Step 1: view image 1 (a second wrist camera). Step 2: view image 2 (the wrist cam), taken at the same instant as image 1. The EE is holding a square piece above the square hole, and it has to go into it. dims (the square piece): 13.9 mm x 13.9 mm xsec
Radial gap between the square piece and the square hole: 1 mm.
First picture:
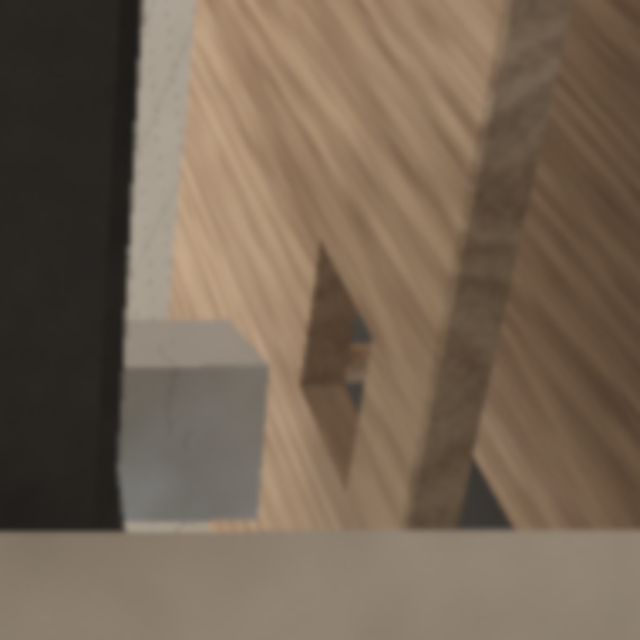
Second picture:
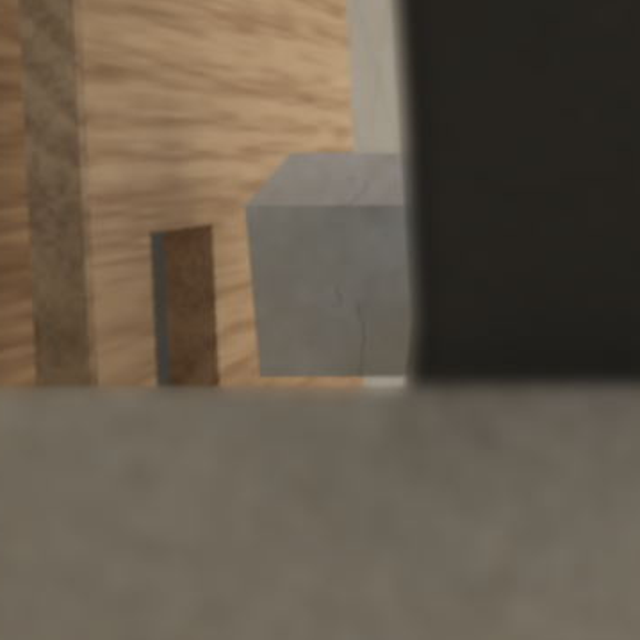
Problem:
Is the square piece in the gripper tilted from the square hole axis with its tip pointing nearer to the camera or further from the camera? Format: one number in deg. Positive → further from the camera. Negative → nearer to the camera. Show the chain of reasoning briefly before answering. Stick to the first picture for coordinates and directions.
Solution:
If it were straight, the square piece would be seen about 77° from end-on
It's seen about 75° from end-on
Its rear end leans 77 - 75 = 2° nearer to the camera, so its tip points further from the camera
Answer: 2
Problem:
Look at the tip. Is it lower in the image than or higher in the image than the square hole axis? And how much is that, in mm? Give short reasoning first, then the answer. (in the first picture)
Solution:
Tip at (242, 416), square hole at (333, 363)
Gap along the axis ≈ 7.4 mm
Pushed straight in, it lands at (327, 413)
Its miss has a component of 49.8 px toward the bottom of the picture
Scale that way ≈ 11.47 px/mm
Offset = 49.8 / 11.47 = 4.3 mm
Answer: Lower, 4.3 mm
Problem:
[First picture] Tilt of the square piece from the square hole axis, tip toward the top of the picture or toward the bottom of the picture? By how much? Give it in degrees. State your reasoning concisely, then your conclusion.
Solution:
Tip at (242, 416)
10 mm back along its center line: (128, 417)
If it were straight, that would be at (128, 420)
The difference has a component of 3.6 px toward the top of the picture
At about 11.35 px/mm, that's 3.6 / 11.35 = 0.3 mm
Its rear end leans asin(0.3 / 10) = 2° that way, so its tip points toward the bottom of the picture
Answer: Down, 2 degrees
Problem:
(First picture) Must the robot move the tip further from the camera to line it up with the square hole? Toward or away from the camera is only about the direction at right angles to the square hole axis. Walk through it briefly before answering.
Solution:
The first picture: tip at (242, 416), square hole at (333, 363)
The second picture: tip at (275, 261), square hole at (187, 327)
Let g be the gap along the axis, d the offset away from the first picture's camera, and s the offset downward in the first picture
s ≈ 4.3 mm
In the first picture it looks 7.8 mm out along the axis: 0.96 g + 0.28 d = 7.8
In the second picture it looks -4.9 mm across the axis (down is positive): -0.65 d - 0.76 s = -4.9
Solving: g = 7.4 mm, d = 2.5 mm
Answer: No
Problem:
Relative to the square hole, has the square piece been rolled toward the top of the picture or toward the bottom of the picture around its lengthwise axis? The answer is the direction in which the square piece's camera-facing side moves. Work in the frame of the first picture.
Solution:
Up
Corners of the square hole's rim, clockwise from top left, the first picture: (320, 239), (372, 337), (346, 492), (299, 386)
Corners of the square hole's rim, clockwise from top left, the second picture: (149, 232), (212, 224), (220, 412), (159, 441)
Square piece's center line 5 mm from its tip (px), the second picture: (338, 261)
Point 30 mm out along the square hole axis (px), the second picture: (563, 310)
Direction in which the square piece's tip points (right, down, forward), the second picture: [-1.00, 0.00, 0.01]
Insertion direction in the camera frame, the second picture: [-1.00, 0.04, 0.01]
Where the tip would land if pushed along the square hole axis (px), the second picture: (182, 265)
